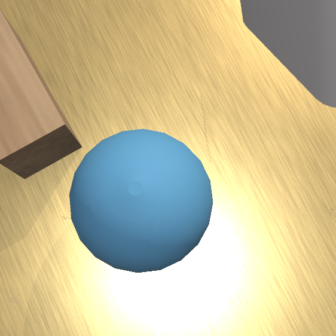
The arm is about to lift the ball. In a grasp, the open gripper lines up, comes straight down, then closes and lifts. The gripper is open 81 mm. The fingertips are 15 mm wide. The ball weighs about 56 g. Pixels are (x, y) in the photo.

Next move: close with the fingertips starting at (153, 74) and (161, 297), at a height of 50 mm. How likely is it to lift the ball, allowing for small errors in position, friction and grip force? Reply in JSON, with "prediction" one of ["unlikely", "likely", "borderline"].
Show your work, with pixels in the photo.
Way in: clear.
The fingers overlap it by 6 mm from their tips.
They meet a corner or a slope.
That's too steep for friction to hold.
Answer: {"prediction": "unlikely"}
